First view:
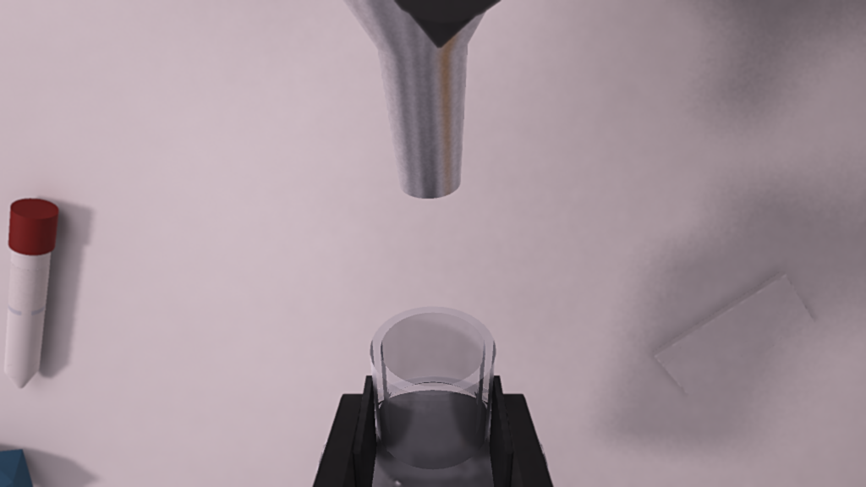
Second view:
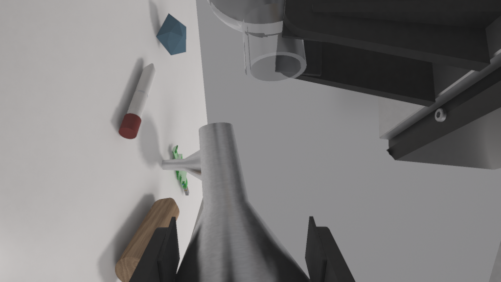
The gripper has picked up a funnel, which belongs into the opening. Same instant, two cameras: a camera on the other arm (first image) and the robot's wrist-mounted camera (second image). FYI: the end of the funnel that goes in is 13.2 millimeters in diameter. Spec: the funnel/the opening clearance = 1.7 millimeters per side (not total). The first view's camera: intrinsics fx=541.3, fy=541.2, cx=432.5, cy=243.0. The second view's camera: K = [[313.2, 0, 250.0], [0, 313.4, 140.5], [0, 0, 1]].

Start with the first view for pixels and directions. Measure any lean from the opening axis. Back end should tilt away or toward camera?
away

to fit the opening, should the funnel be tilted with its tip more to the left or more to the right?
left

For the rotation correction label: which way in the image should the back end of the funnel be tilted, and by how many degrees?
Right, 2°

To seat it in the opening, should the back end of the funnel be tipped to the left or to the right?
right

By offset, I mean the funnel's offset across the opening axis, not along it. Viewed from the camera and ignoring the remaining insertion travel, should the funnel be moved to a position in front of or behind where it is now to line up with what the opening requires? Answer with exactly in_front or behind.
in_front

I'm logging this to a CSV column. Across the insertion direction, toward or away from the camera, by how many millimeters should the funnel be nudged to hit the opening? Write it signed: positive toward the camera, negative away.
20.1
